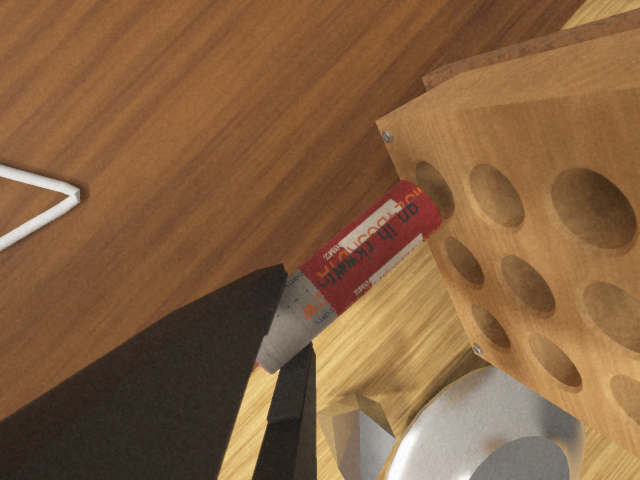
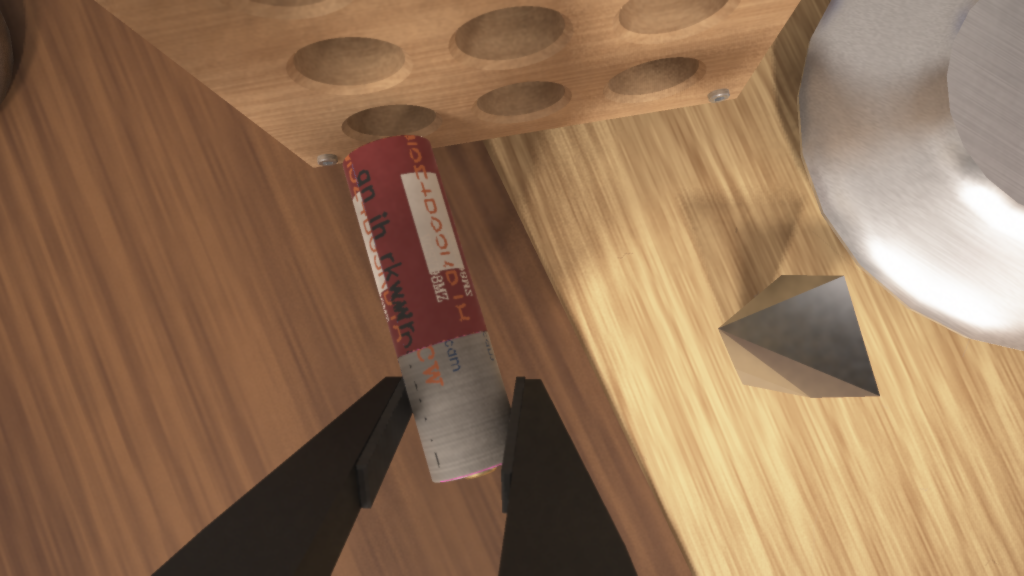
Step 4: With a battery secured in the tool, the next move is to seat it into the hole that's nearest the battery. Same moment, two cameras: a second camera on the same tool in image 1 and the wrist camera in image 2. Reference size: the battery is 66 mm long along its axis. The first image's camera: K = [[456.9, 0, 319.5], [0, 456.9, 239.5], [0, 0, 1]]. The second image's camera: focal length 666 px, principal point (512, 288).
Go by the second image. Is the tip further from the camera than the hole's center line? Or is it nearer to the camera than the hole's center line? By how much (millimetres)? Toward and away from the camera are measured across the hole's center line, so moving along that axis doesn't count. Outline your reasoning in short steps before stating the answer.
The second image: tip at (386, 154), hole at (392, 125)
The first image: tip at (420, 203), hole at (431, 189)
Let g be the gap along the axis, d the offset away from the second image's camera, and s the offset to the right in the second image
s ≈ -1.9 mm
In the second image it looks 5.5 mm out along the axis: 0.93 g + 0.37 d = 5.5
In the first image it looks 1.8 mm across the axis (down is positive): -0.56 d + 0.83 s = 1.8
Solving: g = 8.3 mm, d = -6.0 mm
Answer: 6.0 mm nearer

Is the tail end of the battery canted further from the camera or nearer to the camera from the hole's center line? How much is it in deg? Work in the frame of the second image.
2° nearer

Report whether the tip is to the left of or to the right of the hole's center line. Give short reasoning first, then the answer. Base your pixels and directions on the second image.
Tip at (386, 154), hole at (392, 125)
Gap along the axis ≈ 8.4 mm
Pushed straight in, it lands at (382, 114)
Its miss has a component of 9.4 px to the left
Scale that way ≈ 4.83 px/mm
Offset = 9.4 / 4.83 = 1.9 mm
Answer: left

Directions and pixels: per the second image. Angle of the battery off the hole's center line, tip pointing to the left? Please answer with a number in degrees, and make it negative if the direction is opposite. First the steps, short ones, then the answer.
Tip at (386, 154)
50 mm back along its center line: (456, 391)
If it were straight, that would be at (416, 400)
The difference has a component of 40.6 px to the right
At about 5.19 px/mm, that's 40.6 / 5.19 = 7.8 mm
Its tail end leans asin(7.8 / 50) = 9° that way, so its tip points to the left
Answer: +9

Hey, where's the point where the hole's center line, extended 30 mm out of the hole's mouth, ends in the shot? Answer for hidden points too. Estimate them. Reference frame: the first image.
(353, 238)

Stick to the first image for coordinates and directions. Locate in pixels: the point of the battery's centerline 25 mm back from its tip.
(358, 257)

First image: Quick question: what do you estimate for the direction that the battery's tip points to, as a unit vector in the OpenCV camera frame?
[0.76, -0.64, 0.14]

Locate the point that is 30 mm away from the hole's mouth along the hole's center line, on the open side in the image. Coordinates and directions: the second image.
(409, 262)

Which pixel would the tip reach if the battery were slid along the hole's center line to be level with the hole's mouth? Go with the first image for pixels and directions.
(442, 189)

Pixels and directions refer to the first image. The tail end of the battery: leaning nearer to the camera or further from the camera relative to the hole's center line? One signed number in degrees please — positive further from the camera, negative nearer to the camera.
+4

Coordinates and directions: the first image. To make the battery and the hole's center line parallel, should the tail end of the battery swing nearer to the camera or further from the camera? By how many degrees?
4° nearer
